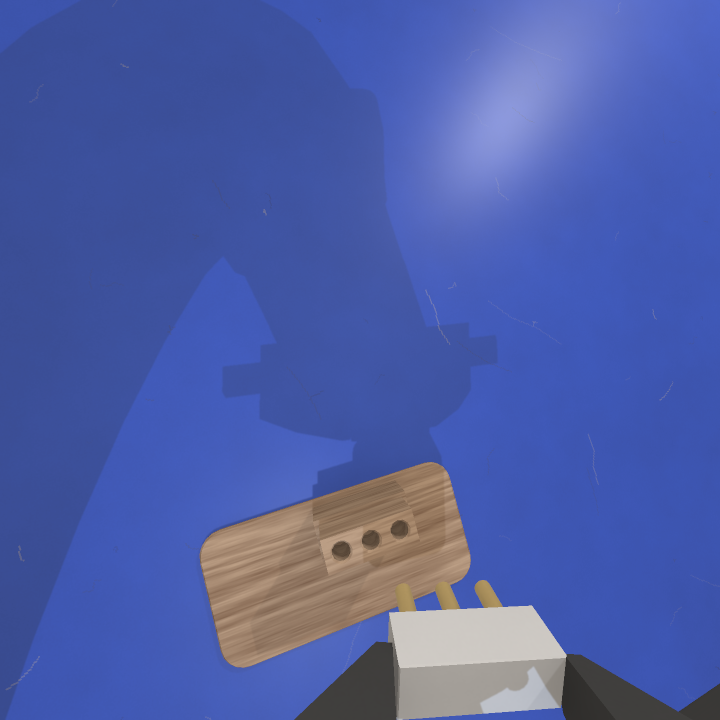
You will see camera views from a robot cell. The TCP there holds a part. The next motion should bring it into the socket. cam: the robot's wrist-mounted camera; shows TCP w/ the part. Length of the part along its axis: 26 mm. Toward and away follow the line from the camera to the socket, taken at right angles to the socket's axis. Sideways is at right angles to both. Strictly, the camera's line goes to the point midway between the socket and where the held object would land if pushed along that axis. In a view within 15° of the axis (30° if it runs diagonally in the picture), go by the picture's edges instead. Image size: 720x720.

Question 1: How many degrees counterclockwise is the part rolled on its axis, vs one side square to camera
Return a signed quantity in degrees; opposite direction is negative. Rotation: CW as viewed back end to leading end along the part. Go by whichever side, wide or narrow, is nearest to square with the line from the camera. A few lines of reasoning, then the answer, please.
Across its leading end, its midline runs from (395, 591) to (489, 586)
Square to the camera, that would run from (398, 607) to (486, 570)
So it's rolled about 23° clockwise
Final answer: -23

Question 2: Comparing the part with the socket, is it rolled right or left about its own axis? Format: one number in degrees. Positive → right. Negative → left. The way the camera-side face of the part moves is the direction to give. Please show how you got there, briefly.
Across its leading end, its midline runs from (395, 591) to (489, 586)
Matched to the socket, that would run from (396, 602) to (488, 575)
So it's rolled about 15° right
Final answer: 15

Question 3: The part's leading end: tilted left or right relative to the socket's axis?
Right

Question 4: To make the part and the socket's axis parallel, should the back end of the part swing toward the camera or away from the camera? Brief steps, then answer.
If it were straight, the part would be seen about 38° from end-on
It's seen about 45° from end-on
Its back end leans 45 - 38 = 7° away from the camera, so its leading end points toward the camera
Final answer: Toward
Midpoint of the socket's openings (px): (371, 541)
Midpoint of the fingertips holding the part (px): (475, 674)
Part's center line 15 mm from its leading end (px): (463, 639)
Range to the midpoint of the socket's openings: 14.0 cm
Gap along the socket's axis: 31.7 mm
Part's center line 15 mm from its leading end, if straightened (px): (468, 627)
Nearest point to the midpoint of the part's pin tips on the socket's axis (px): (392, 595)
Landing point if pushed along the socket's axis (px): (409, 537)
